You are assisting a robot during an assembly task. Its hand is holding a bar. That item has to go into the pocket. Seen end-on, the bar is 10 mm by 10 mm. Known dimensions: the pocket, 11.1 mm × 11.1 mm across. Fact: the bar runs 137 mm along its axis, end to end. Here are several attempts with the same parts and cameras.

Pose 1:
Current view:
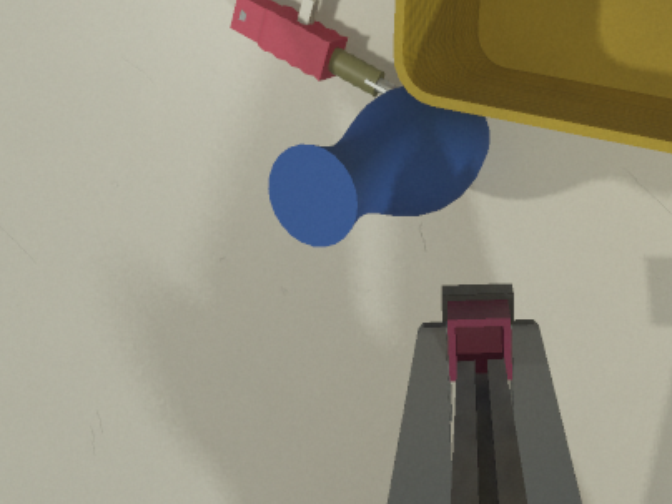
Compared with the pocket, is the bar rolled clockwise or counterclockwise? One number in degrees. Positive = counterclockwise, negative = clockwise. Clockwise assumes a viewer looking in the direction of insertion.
2

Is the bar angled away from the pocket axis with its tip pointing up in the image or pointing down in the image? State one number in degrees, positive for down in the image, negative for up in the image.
5

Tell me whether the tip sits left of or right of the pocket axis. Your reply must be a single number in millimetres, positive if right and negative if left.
0.0

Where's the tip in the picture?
(482, 383)

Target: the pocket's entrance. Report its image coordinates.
(480, 350)

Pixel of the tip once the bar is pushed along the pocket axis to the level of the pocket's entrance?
(480, 351)

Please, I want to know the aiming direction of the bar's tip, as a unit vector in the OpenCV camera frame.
[-0.04, -0.29, 0.96]

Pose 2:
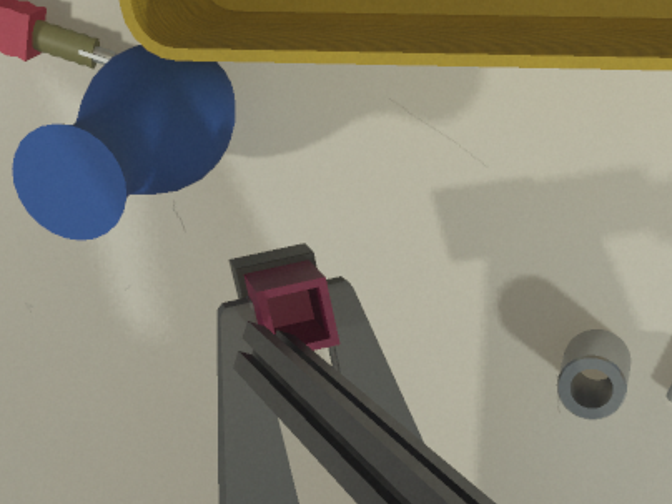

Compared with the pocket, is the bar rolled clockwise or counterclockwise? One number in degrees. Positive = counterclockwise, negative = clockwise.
-31

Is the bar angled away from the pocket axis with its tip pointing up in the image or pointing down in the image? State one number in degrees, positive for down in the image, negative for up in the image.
0

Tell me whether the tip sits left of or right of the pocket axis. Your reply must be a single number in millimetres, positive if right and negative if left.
-8.4

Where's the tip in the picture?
(263, 351)

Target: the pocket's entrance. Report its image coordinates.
(298, 318)

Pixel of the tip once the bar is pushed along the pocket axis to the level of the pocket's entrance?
(259, 344)

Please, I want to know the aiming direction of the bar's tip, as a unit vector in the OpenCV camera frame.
[-0.38, -0.34, 0.86]

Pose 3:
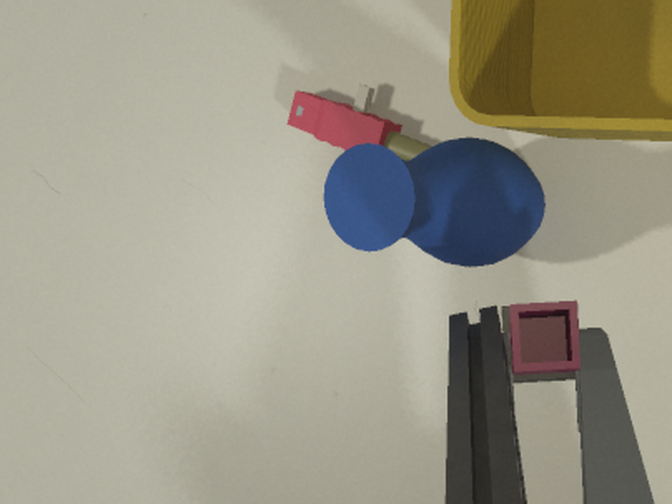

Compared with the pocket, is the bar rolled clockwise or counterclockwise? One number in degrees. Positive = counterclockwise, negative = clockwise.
9

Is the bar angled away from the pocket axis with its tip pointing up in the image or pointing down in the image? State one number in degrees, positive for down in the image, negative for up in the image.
-17

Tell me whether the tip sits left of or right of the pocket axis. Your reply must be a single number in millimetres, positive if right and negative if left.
-14.4

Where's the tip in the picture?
(478, 333)

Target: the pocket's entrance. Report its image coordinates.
(545, 336)

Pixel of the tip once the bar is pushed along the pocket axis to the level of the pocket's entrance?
(478, 336)

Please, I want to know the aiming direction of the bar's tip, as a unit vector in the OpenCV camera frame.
[-0.05, -0.38, 0.93]

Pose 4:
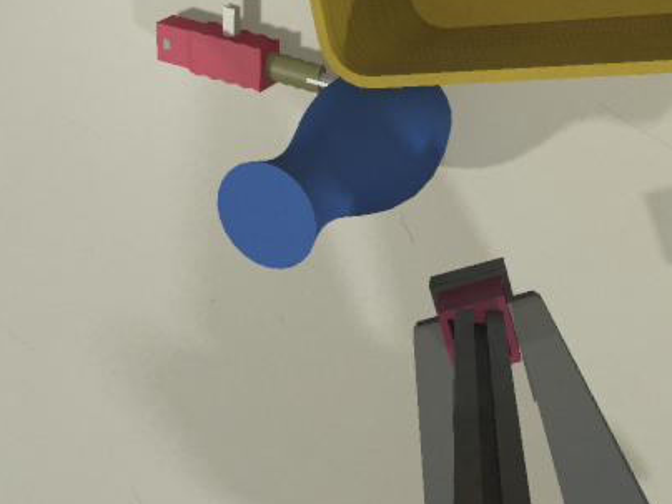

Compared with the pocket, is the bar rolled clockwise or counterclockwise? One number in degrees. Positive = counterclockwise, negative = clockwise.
-18

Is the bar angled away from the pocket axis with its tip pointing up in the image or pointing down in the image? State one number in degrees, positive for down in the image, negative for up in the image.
1

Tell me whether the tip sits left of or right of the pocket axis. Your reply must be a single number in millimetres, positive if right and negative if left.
-0.3

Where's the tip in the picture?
(478, 333)

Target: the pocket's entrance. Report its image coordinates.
(479, 337)

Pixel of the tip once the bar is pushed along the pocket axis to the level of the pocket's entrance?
(478, 331)

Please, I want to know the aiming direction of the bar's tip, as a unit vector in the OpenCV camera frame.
[-0.05, -0.38, 0.93]

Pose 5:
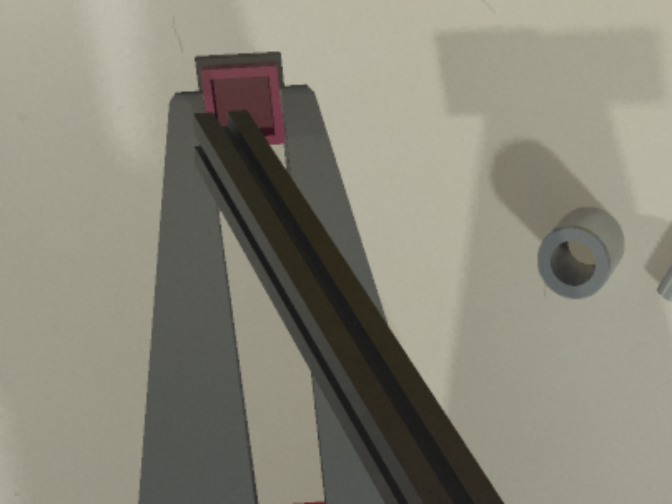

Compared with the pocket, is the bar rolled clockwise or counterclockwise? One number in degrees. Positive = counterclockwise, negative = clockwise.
-3

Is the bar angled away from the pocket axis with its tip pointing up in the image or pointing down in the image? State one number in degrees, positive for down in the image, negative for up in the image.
-20

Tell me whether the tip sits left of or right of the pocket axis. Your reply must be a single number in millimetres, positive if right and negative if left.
-4.4

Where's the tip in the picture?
(220, 137)

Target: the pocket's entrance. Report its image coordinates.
(243, 107)

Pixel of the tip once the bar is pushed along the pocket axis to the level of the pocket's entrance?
(222, 130)

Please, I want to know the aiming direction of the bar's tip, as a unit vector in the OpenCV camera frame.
[-0.41, -0.63, 0.66]

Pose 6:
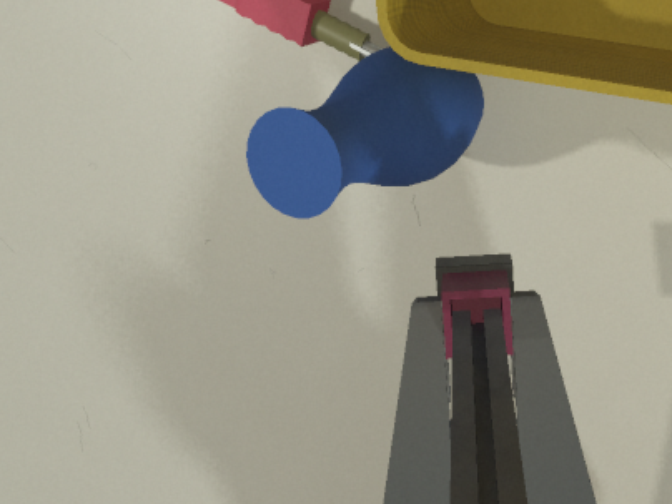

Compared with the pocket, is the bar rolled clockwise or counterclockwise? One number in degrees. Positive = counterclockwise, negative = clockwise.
0

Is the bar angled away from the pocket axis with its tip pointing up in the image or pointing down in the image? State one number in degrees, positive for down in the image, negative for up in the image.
0

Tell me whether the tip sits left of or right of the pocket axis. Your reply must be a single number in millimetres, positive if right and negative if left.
0.0

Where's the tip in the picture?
(478, 333)

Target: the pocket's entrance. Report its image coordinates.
(477, 323)

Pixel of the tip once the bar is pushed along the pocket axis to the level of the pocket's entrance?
(477, 323)

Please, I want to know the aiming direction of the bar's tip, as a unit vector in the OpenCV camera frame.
[-0.05, -0.38, 0.93]
